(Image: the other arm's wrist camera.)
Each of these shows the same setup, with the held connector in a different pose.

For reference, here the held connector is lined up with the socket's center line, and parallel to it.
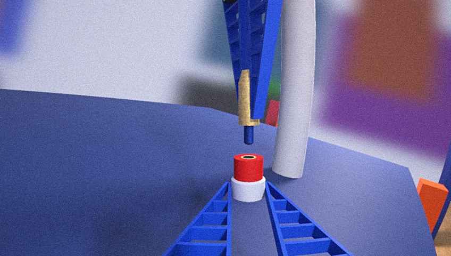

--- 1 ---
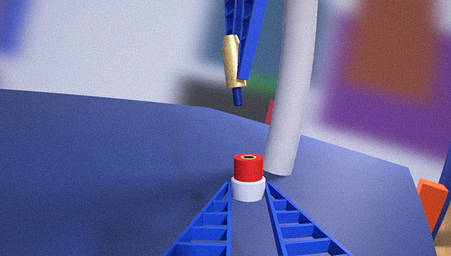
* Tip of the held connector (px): (238, 105)
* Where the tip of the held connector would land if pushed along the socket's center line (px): (238, 154)

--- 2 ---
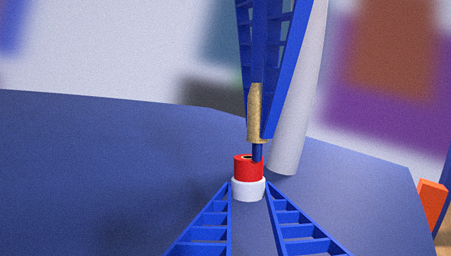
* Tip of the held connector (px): (256, 161)
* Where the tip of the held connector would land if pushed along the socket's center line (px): (256, 161)

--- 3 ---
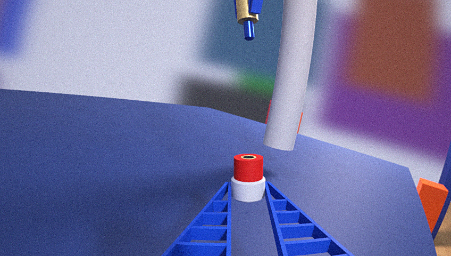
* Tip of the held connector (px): (249, 39)
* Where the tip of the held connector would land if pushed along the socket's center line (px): (249, 158)

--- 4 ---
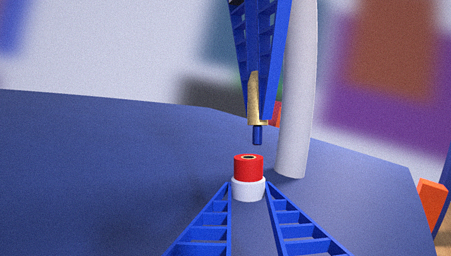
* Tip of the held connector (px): (257, 145)
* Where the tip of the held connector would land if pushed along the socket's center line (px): (257, 158)

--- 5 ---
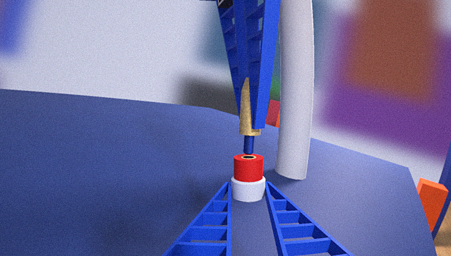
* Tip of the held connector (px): (248, 153)
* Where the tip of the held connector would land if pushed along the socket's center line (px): (248, 159)

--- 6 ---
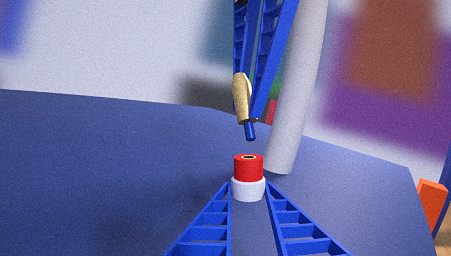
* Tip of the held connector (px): (251, 140)
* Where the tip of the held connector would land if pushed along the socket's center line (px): (251, 158)

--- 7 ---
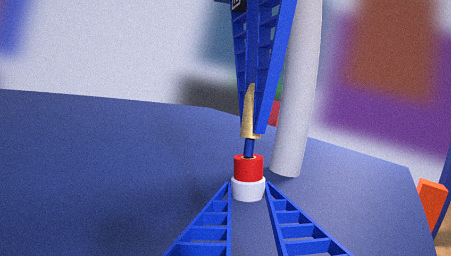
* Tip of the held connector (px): (247, 157)
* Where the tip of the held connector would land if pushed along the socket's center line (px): (247, 158)
